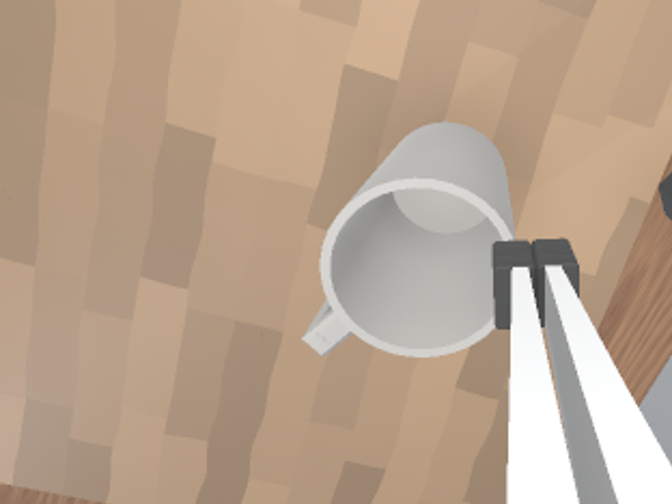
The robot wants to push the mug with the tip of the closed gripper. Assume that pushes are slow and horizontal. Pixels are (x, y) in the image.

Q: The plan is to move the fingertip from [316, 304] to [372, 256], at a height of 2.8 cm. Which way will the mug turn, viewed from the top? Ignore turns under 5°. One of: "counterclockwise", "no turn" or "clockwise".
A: no turn
